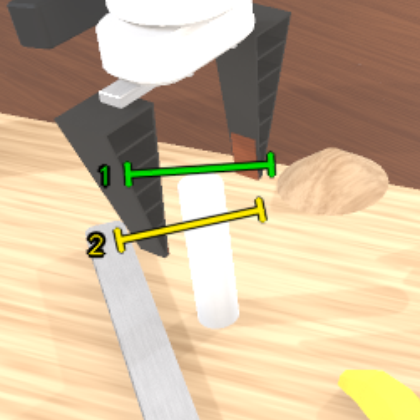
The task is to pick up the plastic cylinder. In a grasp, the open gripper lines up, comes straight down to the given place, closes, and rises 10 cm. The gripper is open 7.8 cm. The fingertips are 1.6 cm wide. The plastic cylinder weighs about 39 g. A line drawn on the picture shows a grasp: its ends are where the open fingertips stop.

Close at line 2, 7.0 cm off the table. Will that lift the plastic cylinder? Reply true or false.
true
